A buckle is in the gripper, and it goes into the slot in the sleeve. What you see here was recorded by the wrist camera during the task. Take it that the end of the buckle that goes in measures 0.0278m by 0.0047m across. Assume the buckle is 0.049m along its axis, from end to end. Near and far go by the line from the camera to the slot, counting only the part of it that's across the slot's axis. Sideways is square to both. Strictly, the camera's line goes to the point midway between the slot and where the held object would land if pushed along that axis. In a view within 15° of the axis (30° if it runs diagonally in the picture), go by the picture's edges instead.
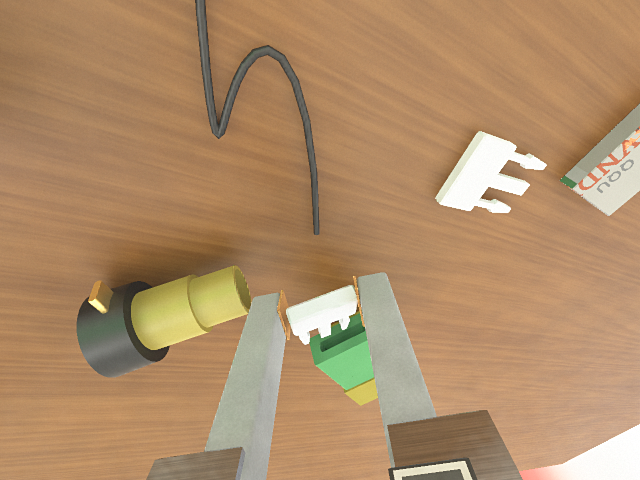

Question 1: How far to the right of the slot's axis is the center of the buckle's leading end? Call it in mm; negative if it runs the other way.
-5.8
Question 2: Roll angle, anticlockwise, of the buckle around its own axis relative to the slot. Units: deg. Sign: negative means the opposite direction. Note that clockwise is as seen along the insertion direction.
3
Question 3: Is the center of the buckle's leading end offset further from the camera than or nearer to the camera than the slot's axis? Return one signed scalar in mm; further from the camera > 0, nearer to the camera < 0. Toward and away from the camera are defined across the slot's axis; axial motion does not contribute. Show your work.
Tip at (324, 332), slot at (343, 336)
Gap along the axis ≈ 4.8 mm
Pushed straight in, it lands at (328, 336)
Its miss has a component of 10.9 px further from the camera
Scale that way ≈ 1.52 px/mm
Offset = 10.9 / 1.52 = 7.2 mm
So: 7.2
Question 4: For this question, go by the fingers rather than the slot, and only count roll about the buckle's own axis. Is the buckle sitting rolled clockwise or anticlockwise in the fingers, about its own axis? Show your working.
Across its tip, its midline runs from (303, 340) to (345, 324)
Square in the fingers, that would run from (302, 335) to (346, 329)
So it's rolled about 13° anticlockwise
So: anticlockwise
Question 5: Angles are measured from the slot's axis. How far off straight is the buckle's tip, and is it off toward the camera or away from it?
25°, away from the camera
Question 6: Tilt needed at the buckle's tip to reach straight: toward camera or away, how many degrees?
Toward, 25°
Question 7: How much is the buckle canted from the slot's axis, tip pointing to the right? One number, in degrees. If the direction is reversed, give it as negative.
-10
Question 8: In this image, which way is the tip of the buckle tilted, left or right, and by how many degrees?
Left, 10 degrees
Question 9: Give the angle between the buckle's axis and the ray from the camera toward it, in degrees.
14°
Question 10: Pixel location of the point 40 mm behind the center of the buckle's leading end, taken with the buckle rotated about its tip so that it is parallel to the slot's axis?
(288, 296)
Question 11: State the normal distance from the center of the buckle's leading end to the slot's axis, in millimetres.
9.3 mm
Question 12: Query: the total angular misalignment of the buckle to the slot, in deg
27°
